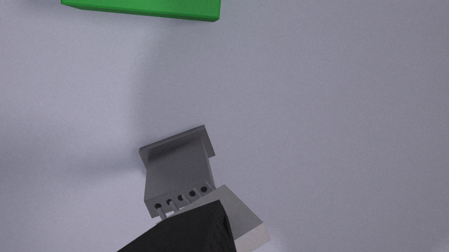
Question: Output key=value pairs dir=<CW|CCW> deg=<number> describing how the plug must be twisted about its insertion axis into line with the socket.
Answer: dir=CW deg=3.4

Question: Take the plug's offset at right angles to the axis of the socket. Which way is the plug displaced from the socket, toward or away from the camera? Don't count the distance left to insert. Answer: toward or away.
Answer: toward

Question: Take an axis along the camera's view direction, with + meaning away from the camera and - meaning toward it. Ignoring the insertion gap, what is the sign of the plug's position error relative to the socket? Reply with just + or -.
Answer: -

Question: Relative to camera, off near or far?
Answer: Near

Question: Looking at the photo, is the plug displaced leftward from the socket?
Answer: No

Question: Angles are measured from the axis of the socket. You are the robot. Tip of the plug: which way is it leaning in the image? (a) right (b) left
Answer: b
